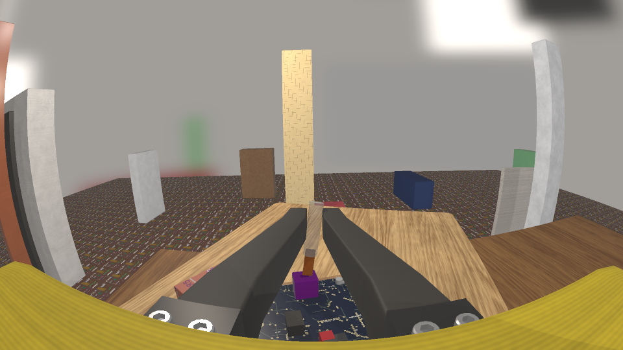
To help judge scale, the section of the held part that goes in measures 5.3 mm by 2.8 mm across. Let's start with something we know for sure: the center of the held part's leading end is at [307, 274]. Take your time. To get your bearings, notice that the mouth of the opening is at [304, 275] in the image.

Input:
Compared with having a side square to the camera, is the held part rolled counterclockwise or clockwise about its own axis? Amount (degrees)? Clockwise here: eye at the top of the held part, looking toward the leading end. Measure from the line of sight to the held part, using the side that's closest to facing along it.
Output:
Hard to tell from this view: somewhere between 4.0 deg clockwise and 41.0 deg counterclockwise. A closer look or another angle would help.
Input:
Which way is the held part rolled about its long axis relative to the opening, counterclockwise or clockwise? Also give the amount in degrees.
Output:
Can't tell exactly from this view: somewhere between 40.0 deg clockwise and 5.0 deg counterclockwise. A closer look or another angle would help.
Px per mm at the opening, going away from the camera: 1.0
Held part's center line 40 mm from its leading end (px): [316, 203]
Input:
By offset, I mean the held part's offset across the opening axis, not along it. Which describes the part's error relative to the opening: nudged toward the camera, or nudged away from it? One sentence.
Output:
It's nudged toward the camera.
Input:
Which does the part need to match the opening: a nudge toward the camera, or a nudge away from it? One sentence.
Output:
It needs a nudge away from the camera.
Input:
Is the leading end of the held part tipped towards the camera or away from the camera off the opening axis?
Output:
Towards
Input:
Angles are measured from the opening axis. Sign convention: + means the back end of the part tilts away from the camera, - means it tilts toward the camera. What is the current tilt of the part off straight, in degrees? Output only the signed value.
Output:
+10.8
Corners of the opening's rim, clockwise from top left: [299, 274], [309, 273], [310, 276], [300, 277]
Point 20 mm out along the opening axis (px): [303, 244]
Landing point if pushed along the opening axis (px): [307, 278]
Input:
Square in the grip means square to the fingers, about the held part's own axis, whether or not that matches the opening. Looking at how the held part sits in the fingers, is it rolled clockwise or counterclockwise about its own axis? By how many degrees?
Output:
Can't tell exactly from this view: probably between 28.0 deg clockwise and 17.0 deg counterclockwise. A closer look or another angle would help.
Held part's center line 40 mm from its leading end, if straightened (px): [305, 205]
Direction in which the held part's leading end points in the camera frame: [-0.13, 0.99, 0.00]
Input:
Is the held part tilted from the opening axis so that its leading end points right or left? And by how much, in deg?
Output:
Left, 8.7 deg
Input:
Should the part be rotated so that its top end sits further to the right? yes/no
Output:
no
